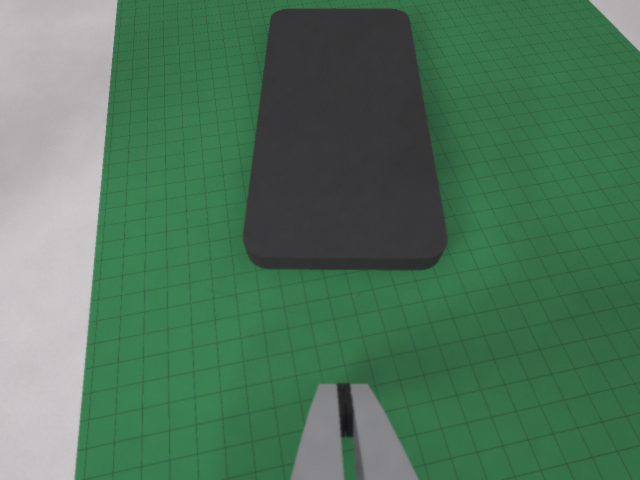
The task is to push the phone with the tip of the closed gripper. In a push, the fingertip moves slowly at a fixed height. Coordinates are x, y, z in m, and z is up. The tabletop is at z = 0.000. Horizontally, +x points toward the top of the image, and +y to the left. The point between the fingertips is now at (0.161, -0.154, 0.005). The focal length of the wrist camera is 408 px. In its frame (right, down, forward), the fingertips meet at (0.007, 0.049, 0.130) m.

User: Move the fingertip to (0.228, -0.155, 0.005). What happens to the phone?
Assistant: It slides along with almost no turn.

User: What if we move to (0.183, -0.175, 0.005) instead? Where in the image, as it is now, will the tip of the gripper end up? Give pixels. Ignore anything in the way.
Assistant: (402, 326)
